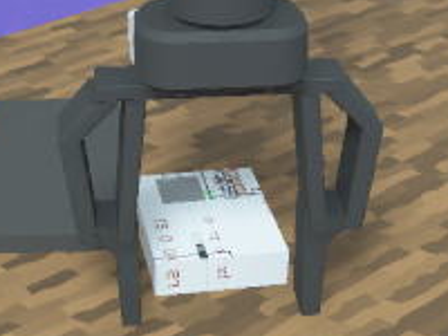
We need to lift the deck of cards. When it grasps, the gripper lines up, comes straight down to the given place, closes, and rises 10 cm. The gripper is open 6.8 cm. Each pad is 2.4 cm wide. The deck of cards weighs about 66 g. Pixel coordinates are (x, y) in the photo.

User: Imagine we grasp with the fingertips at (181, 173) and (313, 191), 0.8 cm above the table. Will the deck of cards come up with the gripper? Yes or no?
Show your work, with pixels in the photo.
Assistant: Way in: clear.
The fingers overlap it by 0.8 cm from their tips.
They meet a corner or a slope.
That's too steep for friction to hold.
Answer: No
